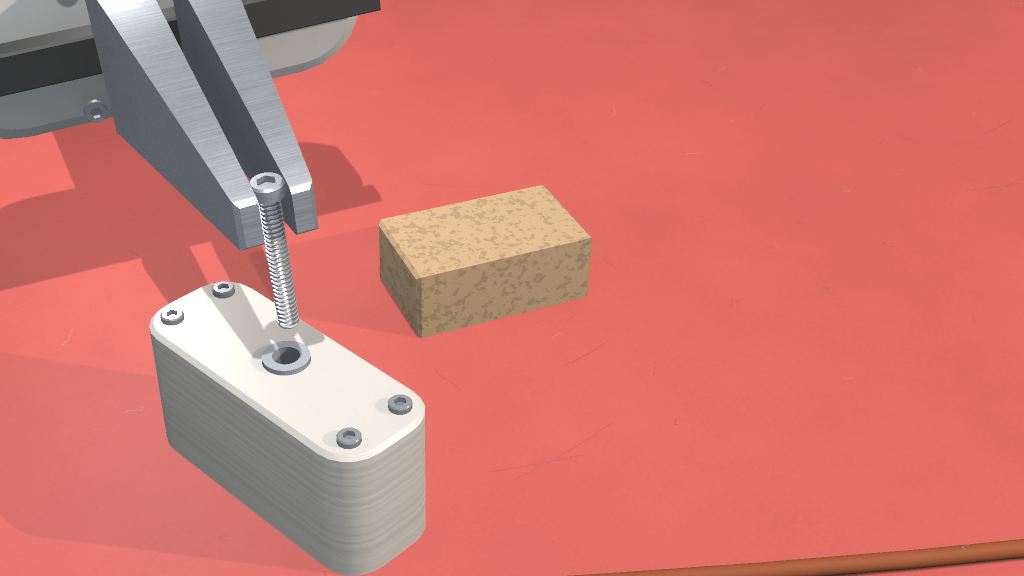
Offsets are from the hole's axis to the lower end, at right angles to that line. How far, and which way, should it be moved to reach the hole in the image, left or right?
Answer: 1 mm left
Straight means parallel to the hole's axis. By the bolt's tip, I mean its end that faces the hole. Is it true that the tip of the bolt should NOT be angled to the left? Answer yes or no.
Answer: no
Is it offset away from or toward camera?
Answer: Toward
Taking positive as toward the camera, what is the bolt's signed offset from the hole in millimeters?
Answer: +3 mm
